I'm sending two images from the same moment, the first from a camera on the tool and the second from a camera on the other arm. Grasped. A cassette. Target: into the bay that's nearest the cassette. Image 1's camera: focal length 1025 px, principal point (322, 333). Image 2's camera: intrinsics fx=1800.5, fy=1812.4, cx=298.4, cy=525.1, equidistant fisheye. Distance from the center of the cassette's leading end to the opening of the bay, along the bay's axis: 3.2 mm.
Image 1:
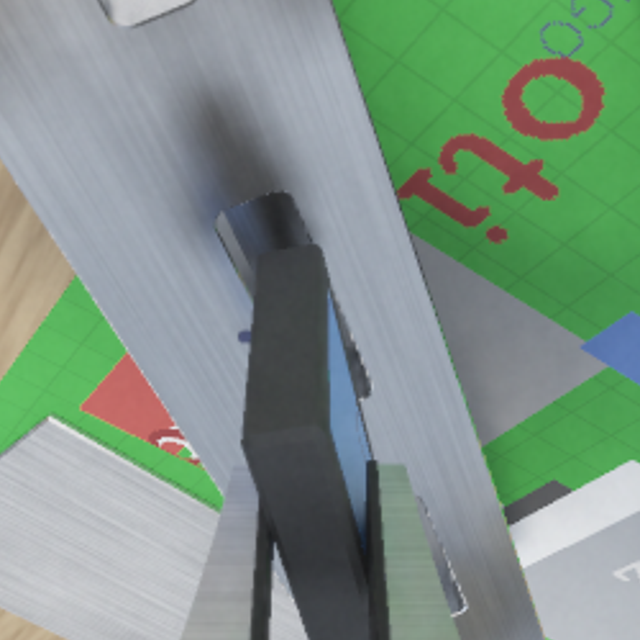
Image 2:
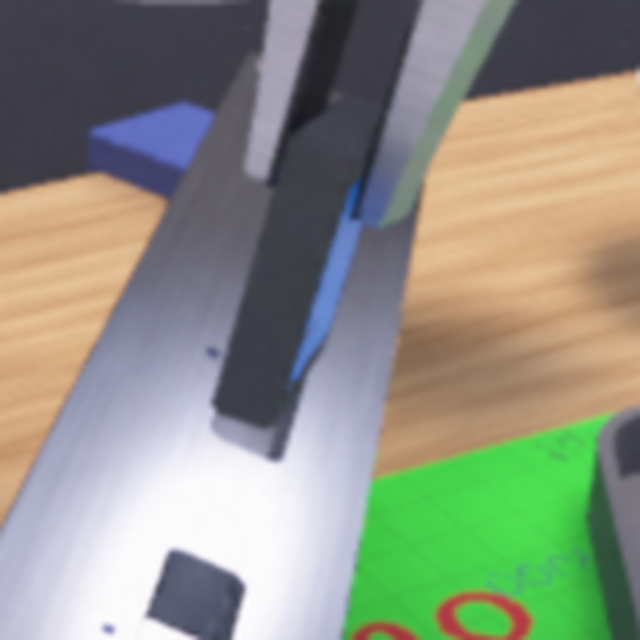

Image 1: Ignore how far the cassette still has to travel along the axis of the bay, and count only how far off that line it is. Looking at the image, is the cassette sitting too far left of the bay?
No

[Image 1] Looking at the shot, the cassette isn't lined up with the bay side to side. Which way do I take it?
Left

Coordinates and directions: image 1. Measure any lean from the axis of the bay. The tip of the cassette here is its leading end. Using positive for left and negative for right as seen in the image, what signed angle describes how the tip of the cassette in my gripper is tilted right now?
-10°

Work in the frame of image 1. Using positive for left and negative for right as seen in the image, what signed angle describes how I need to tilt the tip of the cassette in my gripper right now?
10°

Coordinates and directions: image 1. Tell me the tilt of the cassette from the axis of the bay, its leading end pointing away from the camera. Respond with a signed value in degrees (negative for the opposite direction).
+8

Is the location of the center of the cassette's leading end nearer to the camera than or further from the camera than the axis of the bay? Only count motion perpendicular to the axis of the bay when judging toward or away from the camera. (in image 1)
Further

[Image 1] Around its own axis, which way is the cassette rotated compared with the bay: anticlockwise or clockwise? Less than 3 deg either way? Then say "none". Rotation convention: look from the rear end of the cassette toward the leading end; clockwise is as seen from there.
Clockwise

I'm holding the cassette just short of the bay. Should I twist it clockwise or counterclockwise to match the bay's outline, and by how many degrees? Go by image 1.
Counterclockwise, 7 degrees.

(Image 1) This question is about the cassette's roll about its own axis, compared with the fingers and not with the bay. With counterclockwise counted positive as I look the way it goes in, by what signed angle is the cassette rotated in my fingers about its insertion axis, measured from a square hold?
12°

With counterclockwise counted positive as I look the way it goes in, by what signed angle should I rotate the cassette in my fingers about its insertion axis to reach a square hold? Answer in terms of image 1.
-12°
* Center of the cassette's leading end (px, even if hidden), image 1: (319, 363)
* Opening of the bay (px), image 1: (301, 314)
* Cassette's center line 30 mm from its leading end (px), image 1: (320, 529)
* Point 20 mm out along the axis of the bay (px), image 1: (332, 424)
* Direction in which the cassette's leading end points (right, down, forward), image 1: [-0.01, -0.58, 0.81]
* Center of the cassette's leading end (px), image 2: (268, 381)
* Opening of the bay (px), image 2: (267, 379)
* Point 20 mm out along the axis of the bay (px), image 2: (329, 255)
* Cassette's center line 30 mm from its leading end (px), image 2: (336, 161)
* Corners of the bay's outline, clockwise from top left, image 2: (255, 303), (317, 332), (280, 466), (209, 433)
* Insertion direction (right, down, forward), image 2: [-0.41, 0.75, 0.52]
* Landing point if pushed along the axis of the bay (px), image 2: (259, 401)
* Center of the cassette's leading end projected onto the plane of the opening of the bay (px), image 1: (315, 346)

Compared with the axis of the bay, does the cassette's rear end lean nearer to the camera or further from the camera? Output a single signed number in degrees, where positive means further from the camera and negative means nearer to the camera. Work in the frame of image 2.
+9
